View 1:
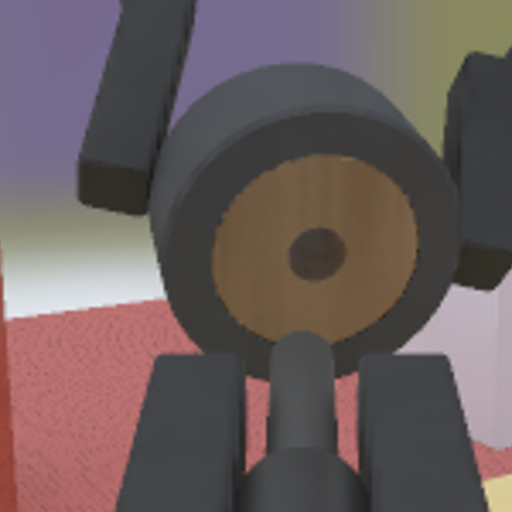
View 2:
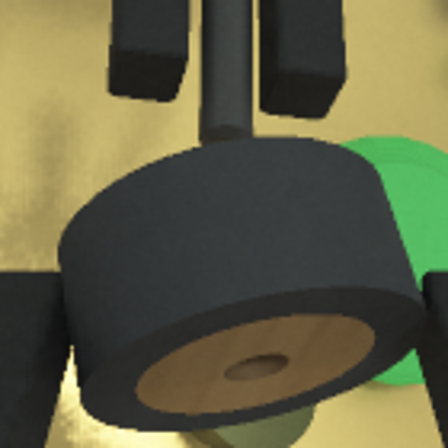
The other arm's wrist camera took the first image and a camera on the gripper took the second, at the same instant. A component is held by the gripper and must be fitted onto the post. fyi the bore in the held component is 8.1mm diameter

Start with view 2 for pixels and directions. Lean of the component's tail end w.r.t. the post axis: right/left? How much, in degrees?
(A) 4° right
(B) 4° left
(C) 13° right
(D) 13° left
C

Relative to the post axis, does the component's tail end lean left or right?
right

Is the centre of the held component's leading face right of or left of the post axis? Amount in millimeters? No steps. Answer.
left, 0.6 mm

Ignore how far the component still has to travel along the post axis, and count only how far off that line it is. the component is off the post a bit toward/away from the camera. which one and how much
toward, 7.3 mm

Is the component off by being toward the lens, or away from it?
Toward the lens, 7.3 mm.

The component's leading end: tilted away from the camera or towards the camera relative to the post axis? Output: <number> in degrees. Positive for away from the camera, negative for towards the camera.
2
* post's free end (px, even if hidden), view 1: (302, 354)
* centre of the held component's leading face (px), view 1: (317, 254)
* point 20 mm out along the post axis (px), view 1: (302, 289)
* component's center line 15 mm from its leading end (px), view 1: (294, 210)
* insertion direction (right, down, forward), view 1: [0.00, 0.37, -0.93]
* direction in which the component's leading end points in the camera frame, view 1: [0.21, 0.43, -0.88]
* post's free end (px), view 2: (226, 146)
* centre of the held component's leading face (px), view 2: (221, 225)
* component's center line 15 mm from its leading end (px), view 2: (248, 333)
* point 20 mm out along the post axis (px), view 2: (225, 277)
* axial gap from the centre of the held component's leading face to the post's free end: 15.9 mm
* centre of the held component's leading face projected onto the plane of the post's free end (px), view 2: (222, 119)
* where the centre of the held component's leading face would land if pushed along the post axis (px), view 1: (318, 303)
